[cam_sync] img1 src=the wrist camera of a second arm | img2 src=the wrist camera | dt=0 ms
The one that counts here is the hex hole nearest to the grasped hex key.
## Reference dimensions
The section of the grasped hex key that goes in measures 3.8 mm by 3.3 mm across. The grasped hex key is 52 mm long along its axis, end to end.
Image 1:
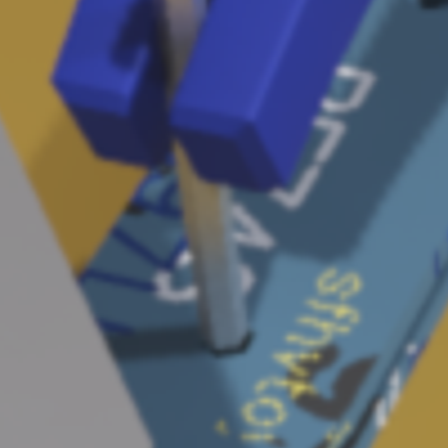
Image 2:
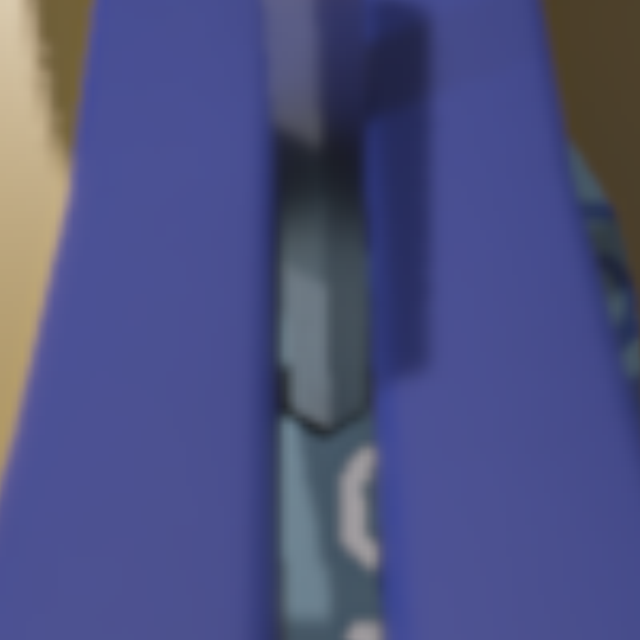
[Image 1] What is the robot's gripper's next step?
It's lined up and straight, so push it straight in.
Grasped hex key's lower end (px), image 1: (224, 335)
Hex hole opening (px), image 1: (227, 338)
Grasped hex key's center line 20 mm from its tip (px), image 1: (199, 143)
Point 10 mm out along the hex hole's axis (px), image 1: (214, 244)
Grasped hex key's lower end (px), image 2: (329, 390)
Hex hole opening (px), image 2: (323, 390)
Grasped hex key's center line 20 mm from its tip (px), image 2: (323, 228)
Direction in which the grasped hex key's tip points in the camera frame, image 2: [0.03, 0.45, 0.89]
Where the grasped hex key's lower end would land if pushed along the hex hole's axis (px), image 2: (329, 391)
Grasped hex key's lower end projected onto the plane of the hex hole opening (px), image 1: (225, 337)
